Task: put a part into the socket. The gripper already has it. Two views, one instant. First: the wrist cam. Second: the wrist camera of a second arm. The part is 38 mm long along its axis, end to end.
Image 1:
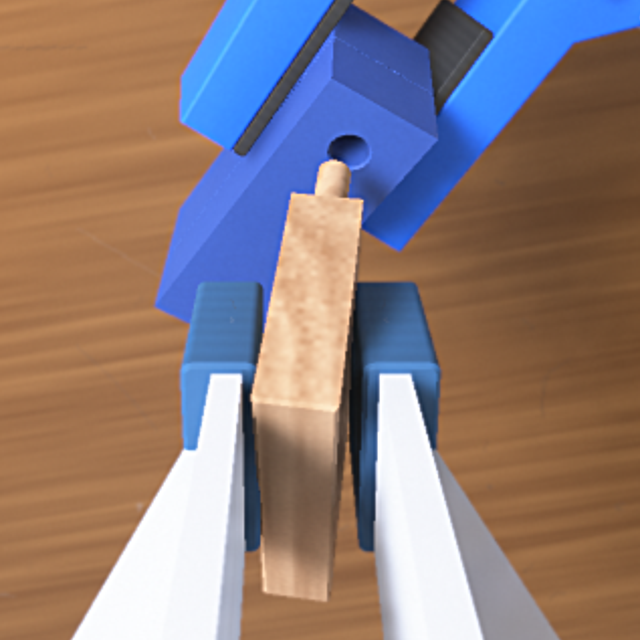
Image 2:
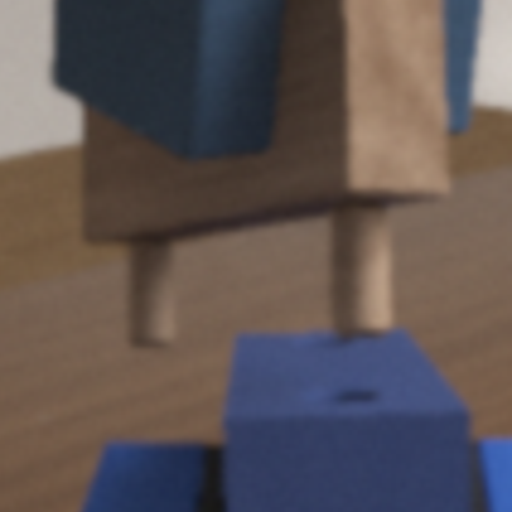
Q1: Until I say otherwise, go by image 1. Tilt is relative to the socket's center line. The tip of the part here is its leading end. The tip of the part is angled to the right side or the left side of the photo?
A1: It is angled to the right side.
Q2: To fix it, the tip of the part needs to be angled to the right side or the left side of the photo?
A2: It needs to be angled to the left side.
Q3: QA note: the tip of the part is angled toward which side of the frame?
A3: Right
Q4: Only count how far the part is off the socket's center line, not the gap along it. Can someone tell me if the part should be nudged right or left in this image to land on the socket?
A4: It should be nudged left.
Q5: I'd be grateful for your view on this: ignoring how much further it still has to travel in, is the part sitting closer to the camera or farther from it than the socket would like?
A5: farther
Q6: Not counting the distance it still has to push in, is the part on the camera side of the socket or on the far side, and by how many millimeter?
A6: On the far side, 1.9 mm.
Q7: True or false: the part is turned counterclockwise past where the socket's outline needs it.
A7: True
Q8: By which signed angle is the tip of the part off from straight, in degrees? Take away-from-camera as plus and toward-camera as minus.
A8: -7°
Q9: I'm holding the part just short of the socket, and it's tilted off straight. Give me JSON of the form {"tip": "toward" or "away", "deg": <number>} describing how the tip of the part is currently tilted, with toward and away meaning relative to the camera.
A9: {"tip": "toward", "deg": 7}
